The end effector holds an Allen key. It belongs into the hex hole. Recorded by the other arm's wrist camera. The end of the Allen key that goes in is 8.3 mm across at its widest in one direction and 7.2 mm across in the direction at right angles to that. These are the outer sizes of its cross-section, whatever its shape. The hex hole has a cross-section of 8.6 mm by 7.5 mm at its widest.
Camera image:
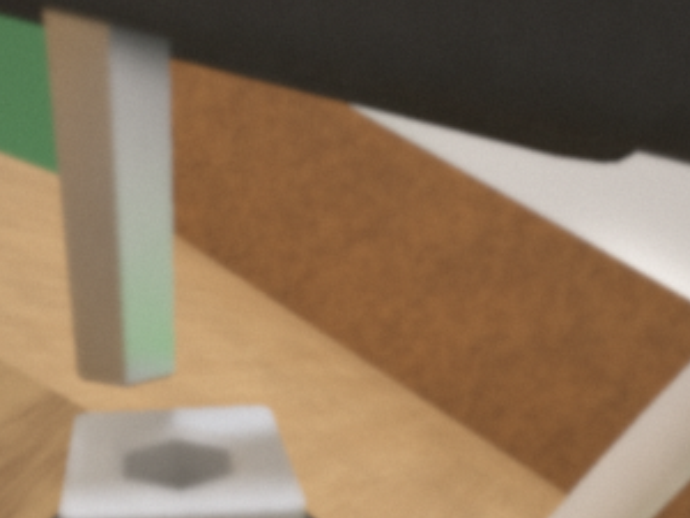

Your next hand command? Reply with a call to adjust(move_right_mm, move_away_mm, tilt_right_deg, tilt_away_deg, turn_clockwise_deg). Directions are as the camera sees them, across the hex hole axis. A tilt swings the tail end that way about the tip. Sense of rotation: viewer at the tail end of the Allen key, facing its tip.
adjust(3.4, -10.1, -1, -1, 2)
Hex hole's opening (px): [177, 455]
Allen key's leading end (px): [125, 371]
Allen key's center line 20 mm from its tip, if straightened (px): [104, 51]
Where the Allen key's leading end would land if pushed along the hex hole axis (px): [127, 400]
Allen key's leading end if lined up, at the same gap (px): [176, 423]
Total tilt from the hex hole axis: 1 deg
